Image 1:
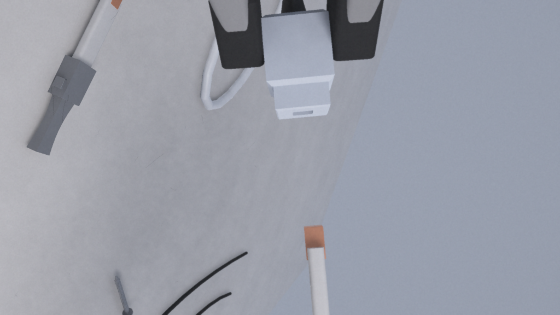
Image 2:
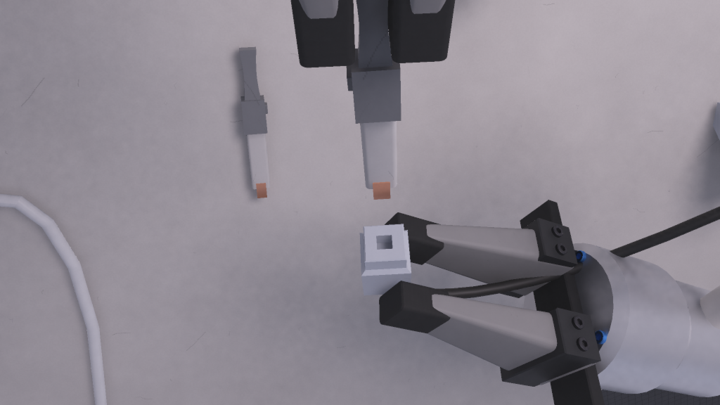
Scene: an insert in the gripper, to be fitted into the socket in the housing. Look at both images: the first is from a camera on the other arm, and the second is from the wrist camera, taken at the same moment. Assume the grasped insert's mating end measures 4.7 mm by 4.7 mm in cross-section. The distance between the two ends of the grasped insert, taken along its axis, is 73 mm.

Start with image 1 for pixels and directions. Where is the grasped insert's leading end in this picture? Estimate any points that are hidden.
[313, 226]
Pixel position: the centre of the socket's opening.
[302, 113]
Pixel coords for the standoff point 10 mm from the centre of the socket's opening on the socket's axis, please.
[306, 151]
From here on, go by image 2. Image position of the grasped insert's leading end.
[381, 192]
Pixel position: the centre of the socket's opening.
[384, 242]
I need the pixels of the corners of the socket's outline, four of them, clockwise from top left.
[376, 235], [391, 234], [392, 248], [376, 249]
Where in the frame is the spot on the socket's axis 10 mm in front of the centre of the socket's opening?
[383, 226]
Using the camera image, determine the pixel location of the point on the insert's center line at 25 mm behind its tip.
[378, 135]
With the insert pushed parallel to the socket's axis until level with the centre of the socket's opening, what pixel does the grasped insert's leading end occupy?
[384, 242]
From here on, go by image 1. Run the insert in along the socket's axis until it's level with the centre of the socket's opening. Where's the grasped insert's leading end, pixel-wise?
[302, 113]
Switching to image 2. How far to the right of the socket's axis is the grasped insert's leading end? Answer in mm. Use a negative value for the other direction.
-0.1
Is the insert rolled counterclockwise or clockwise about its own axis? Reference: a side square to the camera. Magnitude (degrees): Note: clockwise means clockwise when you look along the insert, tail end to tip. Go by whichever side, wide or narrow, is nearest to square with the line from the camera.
1° counterclockwise
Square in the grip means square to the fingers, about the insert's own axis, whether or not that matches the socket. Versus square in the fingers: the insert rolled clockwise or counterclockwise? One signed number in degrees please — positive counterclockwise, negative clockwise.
-1
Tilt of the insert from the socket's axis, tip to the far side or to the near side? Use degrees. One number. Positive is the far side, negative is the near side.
0
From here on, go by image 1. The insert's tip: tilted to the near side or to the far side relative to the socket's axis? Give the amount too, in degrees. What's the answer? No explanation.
0°
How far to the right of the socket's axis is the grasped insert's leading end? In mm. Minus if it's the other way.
0.0
